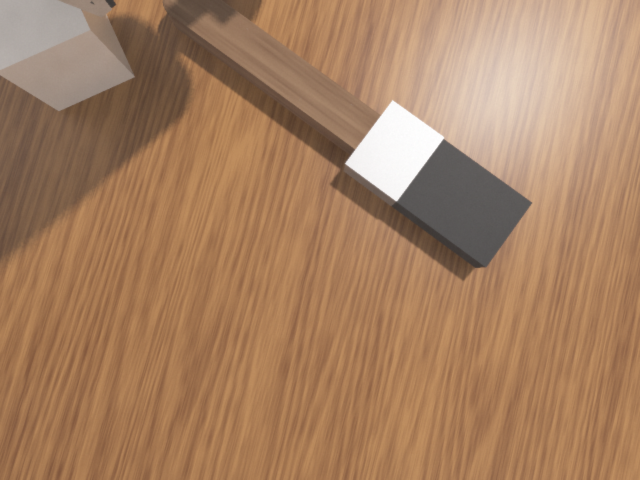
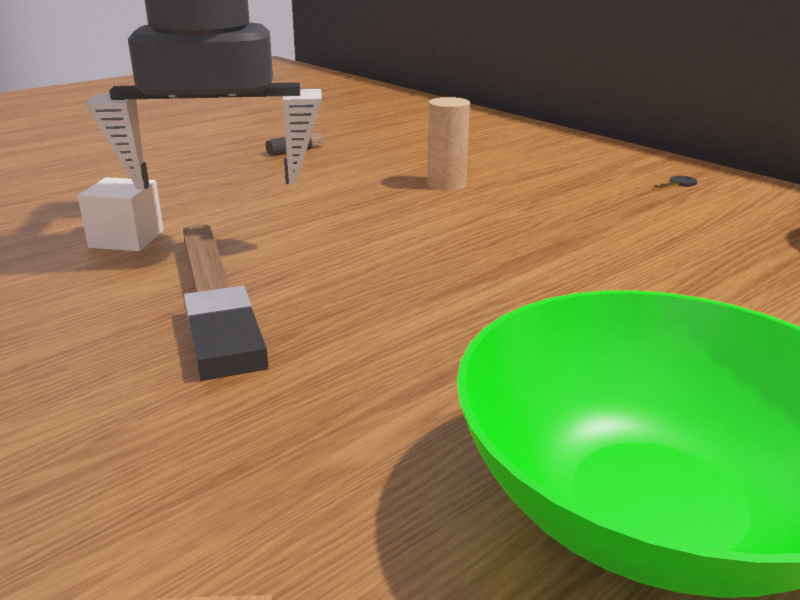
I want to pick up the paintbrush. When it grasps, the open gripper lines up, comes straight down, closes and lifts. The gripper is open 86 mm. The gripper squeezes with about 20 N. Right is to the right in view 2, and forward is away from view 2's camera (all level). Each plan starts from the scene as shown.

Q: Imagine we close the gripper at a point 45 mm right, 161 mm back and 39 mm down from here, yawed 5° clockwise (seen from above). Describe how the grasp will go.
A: A finger catches its edge, and pushes it aside.

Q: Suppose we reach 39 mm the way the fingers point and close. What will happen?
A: A finger hits the cube on the way in.

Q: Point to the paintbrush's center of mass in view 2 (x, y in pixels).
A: [214, 296]

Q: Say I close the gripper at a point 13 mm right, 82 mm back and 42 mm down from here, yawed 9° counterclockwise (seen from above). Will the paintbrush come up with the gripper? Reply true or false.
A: true

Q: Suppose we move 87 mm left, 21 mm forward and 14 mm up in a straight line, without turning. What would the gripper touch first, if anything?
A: Nothing

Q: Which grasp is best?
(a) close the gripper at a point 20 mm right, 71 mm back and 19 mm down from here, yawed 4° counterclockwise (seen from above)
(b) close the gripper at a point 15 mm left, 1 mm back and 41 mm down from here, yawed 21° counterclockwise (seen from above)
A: (b)

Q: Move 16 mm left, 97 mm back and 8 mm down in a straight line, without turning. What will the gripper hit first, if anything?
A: Nothing

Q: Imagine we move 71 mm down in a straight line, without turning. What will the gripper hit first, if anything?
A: The cube

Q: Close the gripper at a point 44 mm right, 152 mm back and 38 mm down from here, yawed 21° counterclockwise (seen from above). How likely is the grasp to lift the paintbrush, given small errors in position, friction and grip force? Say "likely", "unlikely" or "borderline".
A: borderline

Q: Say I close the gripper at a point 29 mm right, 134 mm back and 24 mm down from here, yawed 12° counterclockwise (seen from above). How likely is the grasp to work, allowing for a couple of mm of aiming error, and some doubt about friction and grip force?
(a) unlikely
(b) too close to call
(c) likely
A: a
